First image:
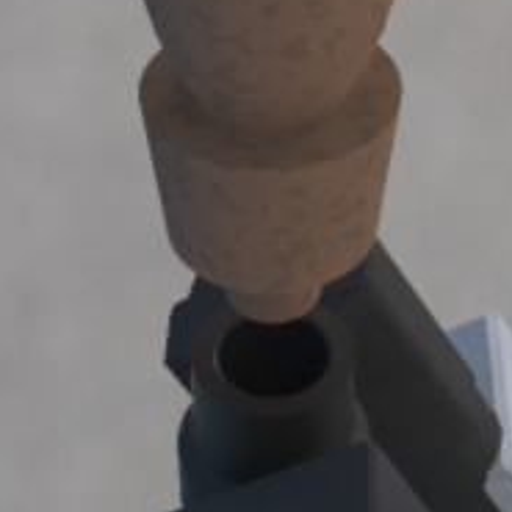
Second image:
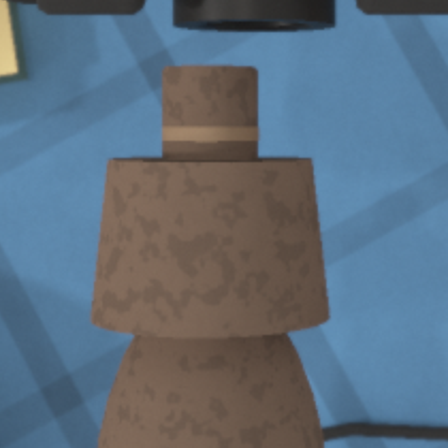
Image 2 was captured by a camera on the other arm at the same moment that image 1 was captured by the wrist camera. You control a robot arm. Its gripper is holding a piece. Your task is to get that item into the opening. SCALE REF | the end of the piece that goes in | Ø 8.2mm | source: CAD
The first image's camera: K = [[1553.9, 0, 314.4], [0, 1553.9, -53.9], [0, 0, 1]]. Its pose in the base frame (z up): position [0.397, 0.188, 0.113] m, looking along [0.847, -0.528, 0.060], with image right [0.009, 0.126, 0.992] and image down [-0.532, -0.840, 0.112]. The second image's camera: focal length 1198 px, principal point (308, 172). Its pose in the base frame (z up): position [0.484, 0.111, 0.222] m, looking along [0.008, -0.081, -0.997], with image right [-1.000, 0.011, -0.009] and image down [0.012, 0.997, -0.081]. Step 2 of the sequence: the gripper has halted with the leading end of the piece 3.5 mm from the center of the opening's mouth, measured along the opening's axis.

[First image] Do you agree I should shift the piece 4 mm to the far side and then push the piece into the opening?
Not yet. That move goes the wrong way. Shift the piece 4 mm to the near side. Then slide it straight in.
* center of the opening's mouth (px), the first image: (272, 352)
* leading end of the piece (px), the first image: (273, 289)
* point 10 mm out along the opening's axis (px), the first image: (271, 263)
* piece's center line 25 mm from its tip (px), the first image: (270, 48)
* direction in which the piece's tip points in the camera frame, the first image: [0.00, 0.85, 0.52]
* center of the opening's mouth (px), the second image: (254, 26)
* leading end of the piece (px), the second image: (210, 67)
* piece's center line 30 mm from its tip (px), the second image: (211, 414)
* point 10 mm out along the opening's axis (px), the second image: (254, 143)
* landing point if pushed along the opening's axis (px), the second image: (210, 26)
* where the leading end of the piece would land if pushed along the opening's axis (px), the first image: (273, 319)
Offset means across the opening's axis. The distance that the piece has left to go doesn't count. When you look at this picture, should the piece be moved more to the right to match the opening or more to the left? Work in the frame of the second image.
right
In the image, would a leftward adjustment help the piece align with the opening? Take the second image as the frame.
No
